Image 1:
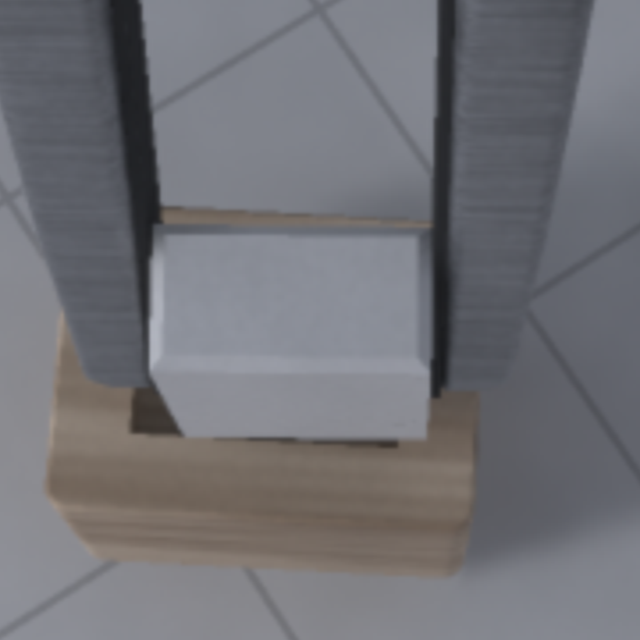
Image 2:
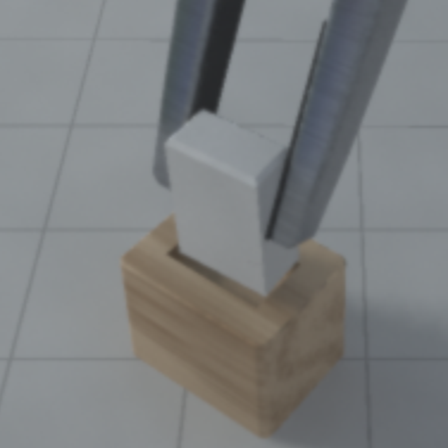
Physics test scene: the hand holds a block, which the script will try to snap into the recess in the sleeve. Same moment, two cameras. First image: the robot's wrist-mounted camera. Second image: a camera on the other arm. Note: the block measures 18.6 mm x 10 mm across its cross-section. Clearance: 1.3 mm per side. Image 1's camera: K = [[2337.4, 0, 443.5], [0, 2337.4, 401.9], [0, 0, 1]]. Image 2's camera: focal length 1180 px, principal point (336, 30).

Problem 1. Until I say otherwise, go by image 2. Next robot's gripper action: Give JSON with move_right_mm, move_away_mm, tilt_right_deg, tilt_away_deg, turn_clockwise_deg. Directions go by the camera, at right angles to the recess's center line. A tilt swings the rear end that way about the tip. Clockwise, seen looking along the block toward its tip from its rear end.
{"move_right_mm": -1.2, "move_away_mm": 3.6, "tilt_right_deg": 2, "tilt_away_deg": 2, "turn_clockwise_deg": 3}
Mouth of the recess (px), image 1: (268, 363)
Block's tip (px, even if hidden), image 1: (307, 376)
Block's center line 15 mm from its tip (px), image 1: (299, 336)
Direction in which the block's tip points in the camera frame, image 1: [-0.02, 0.18, 0.98]
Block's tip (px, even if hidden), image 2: (239, 258)
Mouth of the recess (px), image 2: (233, 259)
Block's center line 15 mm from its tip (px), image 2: (233, 199)
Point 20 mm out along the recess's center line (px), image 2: (228, 178)
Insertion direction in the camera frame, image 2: [-0.01, 0.80, 0.59]
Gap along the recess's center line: 3.9 mm
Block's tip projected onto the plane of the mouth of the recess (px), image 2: (240, 273)
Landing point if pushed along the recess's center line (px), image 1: (308, 388)
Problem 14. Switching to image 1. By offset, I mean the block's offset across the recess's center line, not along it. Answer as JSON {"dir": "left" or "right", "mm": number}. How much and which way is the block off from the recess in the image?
{"dir": "right", "mm": 3.2}
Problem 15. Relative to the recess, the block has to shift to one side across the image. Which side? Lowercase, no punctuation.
left
